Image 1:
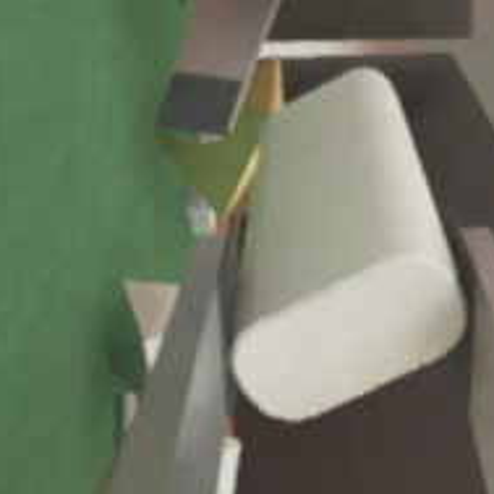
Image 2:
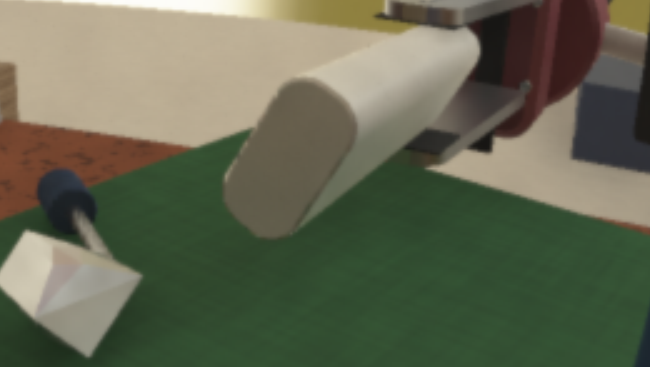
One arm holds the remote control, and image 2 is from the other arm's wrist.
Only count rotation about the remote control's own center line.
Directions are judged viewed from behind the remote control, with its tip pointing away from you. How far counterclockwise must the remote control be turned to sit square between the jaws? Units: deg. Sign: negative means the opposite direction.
-27.4
